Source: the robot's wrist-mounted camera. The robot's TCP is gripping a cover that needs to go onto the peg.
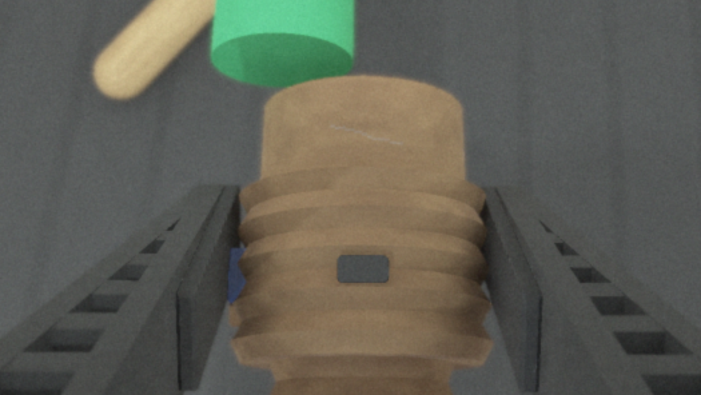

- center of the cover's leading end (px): (363, 111)
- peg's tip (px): (282, 62)
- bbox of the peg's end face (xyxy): [211, 32, 352, 87]
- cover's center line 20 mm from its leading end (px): (362, 238)
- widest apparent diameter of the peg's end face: 142 px
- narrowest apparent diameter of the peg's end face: 55 px
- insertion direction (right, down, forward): [0.00, -0.91, 0.41]
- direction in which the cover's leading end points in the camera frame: [0.00, -0.91, 0.41]
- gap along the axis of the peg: 5.3 mm
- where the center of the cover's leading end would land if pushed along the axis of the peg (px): (363, 80)
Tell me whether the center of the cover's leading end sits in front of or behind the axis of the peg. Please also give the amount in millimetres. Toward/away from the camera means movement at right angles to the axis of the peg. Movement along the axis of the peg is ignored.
behind, 6.8 mm
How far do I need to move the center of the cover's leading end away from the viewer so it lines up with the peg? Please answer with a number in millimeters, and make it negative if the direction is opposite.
-6.8
